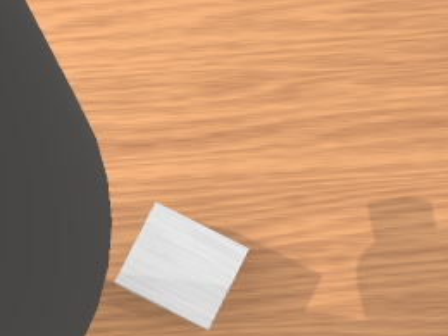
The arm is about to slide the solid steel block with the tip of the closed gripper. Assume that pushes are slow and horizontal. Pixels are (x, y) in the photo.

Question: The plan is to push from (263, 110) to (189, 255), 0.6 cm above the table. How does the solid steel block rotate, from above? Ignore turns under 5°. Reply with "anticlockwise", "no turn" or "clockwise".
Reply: no turn

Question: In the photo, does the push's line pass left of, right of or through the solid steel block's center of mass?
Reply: Through it

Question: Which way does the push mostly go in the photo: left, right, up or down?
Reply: down
